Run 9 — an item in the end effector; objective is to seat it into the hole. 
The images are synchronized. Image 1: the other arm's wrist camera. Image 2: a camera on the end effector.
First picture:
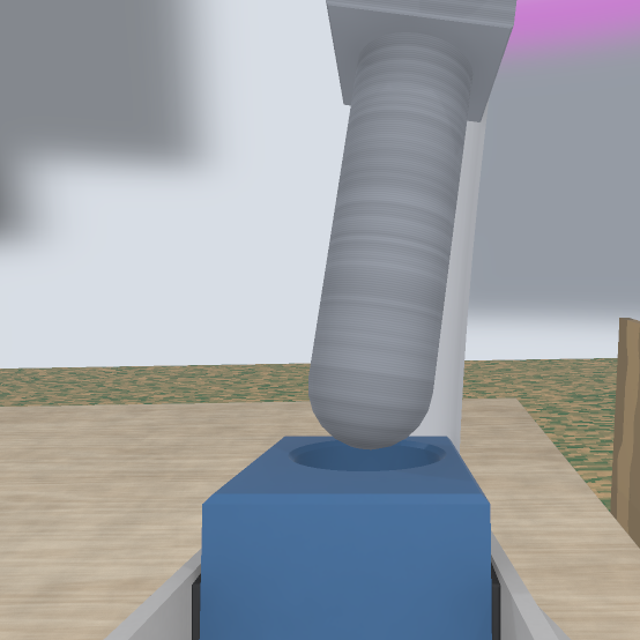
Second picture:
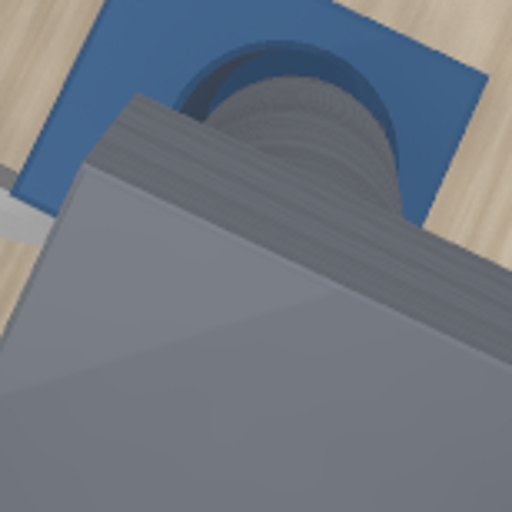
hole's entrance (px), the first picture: (367, 452)
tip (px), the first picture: (362, 447)
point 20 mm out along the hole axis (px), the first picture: (368, 364)
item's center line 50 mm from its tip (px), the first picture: (391, 239)
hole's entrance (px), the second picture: (278, 162)
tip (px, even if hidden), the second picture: (294, 160)
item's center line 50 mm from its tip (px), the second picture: (279, 261)
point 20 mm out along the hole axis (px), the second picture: (271, 174)
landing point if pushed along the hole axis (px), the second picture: (294, 159)
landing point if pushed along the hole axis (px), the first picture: (362, 450)
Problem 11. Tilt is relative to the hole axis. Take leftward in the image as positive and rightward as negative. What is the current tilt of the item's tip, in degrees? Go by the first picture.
8°
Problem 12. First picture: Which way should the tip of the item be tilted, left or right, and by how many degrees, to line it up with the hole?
Right, 8 degrees
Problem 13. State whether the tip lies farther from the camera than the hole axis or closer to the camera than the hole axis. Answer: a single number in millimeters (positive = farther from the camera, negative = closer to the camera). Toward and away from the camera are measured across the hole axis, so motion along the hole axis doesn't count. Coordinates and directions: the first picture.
+2.1
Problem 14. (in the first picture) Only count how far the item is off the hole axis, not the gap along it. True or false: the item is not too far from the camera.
False
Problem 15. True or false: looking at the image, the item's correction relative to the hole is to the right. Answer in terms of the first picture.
True
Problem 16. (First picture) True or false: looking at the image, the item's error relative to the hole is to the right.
False
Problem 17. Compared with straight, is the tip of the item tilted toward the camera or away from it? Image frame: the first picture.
The tip is tilted 3° toward the camera.
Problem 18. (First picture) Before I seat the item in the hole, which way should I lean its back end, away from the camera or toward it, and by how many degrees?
Toward the camera, by 3 degrees.
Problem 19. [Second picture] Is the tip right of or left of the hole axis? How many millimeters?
right, 2.4 mm
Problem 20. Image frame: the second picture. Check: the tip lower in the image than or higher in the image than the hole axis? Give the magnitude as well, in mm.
higher, 0.4 mm
